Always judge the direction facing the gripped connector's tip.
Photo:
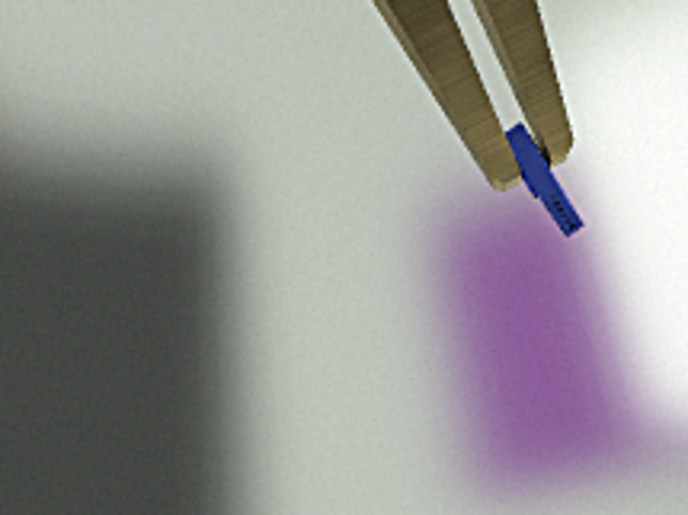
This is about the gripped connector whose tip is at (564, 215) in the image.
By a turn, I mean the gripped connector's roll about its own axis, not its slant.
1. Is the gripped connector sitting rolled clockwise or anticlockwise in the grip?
anticlockwise
